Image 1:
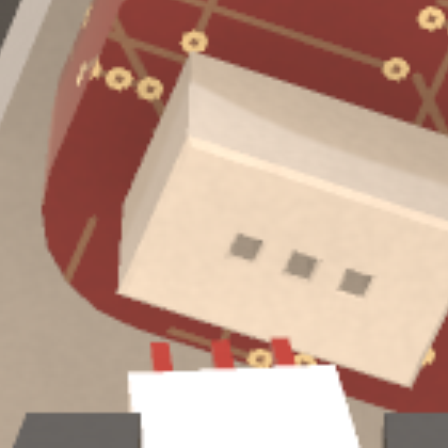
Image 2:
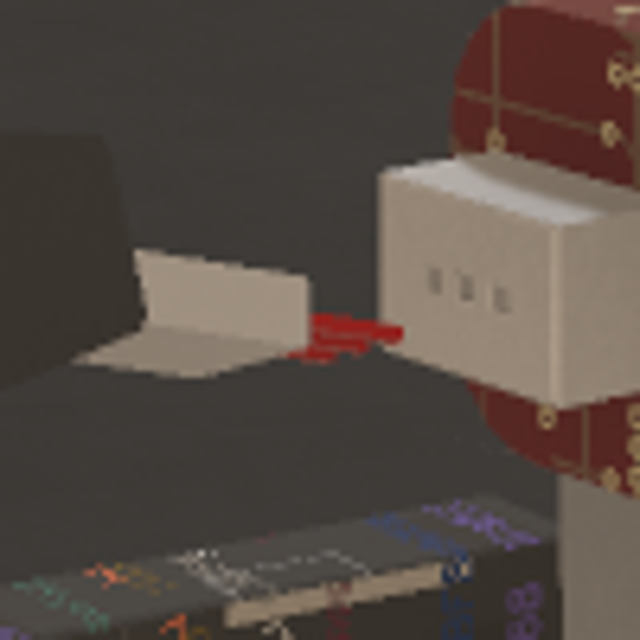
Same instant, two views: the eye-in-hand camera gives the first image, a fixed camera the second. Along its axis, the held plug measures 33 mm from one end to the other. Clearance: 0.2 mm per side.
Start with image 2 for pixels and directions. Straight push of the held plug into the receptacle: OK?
No. Swing the held plug's back end 16.0° toward the bottom of the picture and 4.4° away from the viewer, pivoting on its tip. Twist it 21.2° clockwise, as seen from its back end. Move the held plug 2.1 mm toward the top of the picture and 4.7 mm toward the viewer. Then slide it straight in.
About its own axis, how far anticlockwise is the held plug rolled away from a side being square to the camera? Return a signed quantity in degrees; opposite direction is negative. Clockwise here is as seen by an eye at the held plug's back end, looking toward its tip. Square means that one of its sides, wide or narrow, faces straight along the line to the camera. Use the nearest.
15.0
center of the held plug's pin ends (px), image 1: (219, 348)
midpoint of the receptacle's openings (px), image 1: (301, 268)
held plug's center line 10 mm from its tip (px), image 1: (233, 414)
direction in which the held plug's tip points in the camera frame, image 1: [-0.09, -0.12, 0.99]
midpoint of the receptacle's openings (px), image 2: (465, 290)
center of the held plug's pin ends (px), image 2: (364, 345)
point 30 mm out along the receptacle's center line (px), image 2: (79, 370)
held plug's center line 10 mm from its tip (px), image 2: (241, 326)
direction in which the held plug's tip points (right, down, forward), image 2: [0.73, 0.23, 0.64]
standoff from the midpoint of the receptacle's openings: 5.3 mm
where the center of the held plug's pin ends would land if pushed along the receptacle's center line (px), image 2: (430, 331)
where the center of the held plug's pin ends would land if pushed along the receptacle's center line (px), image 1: (220, 294)
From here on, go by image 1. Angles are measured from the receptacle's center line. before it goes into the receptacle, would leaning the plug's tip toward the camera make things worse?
no
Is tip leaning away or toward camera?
away
